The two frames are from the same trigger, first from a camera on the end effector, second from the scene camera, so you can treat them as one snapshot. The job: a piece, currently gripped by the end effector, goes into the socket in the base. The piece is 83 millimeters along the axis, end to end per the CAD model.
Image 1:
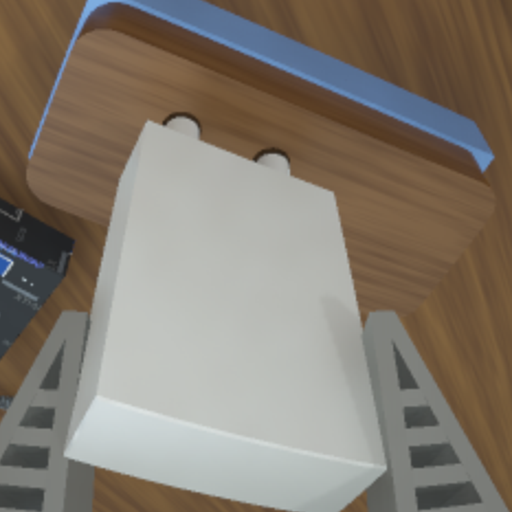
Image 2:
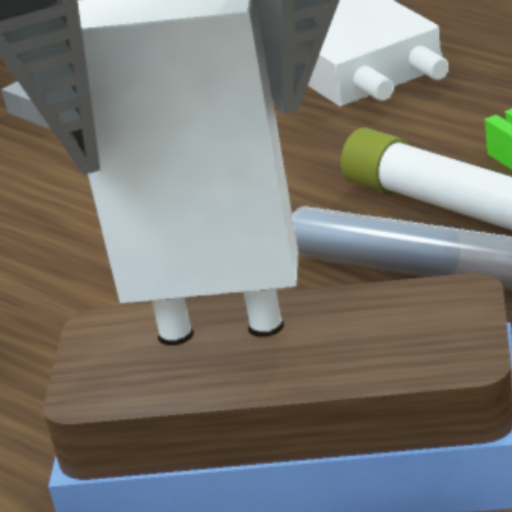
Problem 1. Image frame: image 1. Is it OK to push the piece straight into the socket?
Yes. It's lined up and straight, so slide it straight in.
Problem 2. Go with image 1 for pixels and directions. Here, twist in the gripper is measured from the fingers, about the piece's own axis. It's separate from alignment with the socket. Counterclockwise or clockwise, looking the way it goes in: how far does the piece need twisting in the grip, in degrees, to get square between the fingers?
counterclockwise, 25 degrees
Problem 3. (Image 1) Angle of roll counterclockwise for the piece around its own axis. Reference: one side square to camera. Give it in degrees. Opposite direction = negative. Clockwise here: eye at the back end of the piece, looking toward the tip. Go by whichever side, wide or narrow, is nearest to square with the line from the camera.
-25
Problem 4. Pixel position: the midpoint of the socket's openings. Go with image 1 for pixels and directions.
[227, 146]
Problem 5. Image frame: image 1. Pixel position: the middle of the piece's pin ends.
[227, 149]
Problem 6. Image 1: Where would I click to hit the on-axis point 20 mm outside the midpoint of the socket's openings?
[227, 198]
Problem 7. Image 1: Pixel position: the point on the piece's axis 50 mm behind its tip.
[227, 304]
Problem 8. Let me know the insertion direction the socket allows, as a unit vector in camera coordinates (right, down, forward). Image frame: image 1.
[-0.03, -0.45, 0.89]
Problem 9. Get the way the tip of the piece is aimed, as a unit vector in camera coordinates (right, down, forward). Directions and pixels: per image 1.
[-0.03, -0.45, 0.89]
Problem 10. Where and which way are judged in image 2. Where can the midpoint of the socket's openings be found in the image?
[220, 331]
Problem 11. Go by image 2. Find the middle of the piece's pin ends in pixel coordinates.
[220, 328]
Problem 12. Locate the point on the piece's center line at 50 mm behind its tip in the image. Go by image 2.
[183, 145]
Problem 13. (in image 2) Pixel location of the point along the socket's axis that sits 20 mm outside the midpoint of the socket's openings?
[206, 261]
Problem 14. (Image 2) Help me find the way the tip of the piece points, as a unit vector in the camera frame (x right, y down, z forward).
[0.09, 0.76, 0.64]
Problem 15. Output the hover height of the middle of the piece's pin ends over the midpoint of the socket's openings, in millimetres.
1 mm
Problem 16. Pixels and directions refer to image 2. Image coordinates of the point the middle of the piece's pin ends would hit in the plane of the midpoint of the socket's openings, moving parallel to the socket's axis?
[221, 331]
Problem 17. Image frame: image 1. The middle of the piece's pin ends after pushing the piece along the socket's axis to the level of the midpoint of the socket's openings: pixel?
[227, 147]
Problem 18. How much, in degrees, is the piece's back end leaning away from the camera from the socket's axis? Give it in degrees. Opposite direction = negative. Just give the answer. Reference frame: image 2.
0
